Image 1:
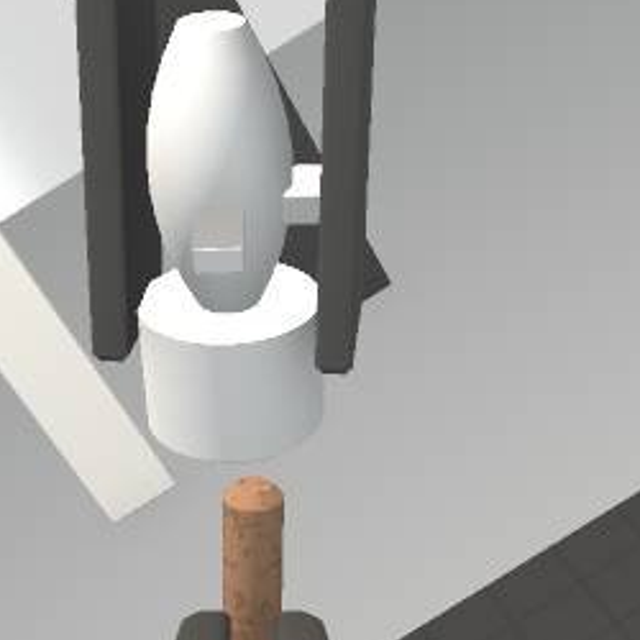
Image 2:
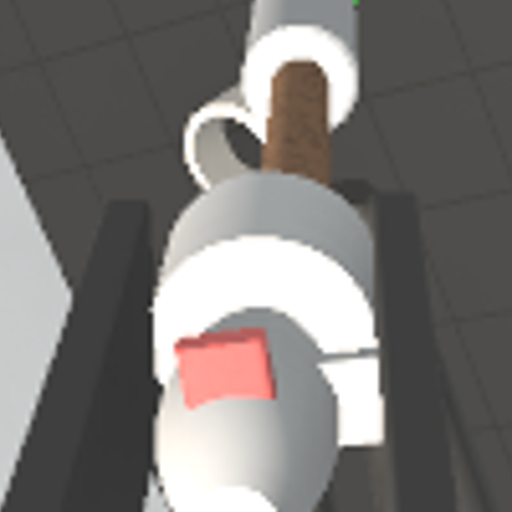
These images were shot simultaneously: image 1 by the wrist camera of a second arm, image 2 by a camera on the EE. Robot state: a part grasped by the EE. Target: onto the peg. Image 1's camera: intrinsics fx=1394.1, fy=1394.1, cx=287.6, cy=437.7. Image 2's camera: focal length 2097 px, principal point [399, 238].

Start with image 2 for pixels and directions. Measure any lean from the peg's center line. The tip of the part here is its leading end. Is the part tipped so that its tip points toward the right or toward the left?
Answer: Its tip points toward the right.

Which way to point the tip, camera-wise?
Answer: Away from the camera.

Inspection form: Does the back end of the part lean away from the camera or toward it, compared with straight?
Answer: The back end leans 6.9° away from the camera.

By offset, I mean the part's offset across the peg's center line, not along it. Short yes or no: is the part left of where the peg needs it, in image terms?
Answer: Yes

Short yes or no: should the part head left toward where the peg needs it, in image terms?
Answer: No

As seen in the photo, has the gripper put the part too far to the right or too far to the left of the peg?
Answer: It has put it too far to the left.

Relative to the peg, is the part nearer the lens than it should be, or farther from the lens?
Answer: Farther
